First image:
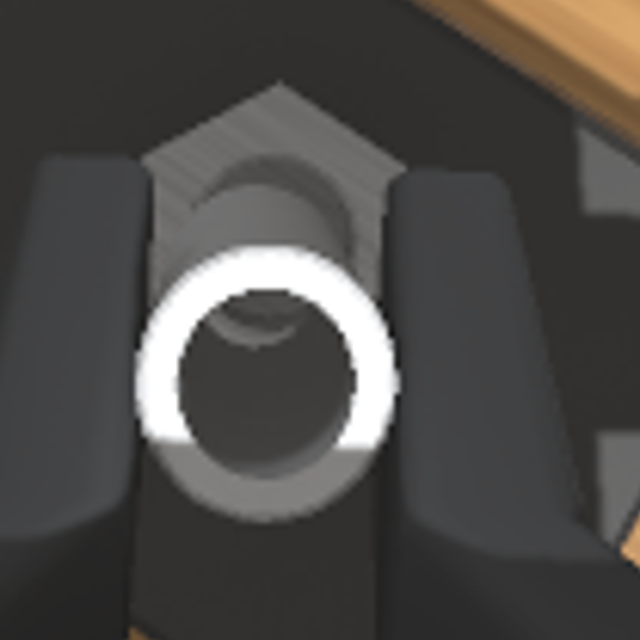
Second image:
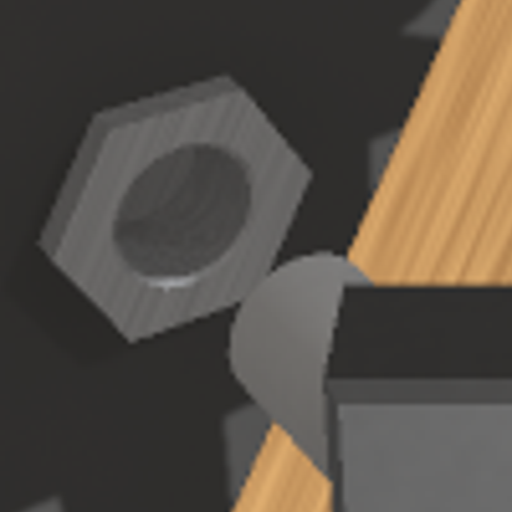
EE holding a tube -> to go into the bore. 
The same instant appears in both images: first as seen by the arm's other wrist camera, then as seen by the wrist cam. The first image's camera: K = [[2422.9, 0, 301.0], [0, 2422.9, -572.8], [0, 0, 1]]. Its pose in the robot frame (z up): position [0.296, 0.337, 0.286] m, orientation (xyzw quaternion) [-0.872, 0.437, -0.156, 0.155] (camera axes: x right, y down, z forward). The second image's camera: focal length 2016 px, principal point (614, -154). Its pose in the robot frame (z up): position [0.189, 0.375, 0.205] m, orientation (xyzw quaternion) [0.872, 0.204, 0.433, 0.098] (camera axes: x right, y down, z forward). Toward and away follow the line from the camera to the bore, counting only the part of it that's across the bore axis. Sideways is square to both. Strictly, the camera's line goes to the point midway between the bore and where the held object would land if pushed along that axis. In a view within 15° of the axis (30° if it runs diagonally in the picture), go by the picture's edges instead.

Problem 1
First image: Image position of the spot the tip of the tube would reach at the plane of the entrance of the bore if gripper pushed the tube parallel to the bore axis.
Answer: (252, 252)
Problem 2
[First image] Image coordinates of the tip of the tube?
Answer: (255, 279)
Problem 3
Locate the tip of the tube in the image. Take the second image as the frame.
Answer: (301, 326)
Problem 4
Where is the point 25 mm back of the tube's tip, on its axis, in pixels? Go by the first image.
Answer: (259, 316)
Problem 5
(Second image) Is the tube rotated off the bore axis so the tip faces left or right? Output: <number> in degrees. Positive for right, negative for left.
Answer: 0
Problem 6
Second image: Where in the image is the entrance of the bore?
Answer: (187, 216)
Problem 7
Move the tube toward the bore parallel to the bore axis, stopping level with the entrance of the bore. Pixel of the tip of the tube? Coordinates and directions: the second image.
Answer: (179, 202)
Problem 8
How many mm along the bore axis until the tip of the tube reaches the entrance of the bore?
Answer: 24.6 mm
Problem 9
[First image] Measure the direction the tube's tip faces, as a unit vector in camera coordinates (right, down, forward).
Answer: [-0.03, 0.25, 0.97]
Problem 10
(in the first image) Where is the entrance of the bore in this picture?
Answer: (272, 245)
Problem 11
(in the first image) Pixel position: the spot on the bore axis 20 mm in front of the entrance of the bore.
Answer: (277, 266)
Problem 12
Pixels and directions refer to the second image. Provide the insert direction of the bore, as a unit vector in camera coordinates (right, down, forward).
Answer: [-0.59, -0.30, 0.75]
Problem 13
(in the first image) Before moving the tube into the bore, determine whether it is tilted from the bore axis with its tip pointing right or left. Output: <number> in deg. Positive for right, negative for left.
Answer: 0
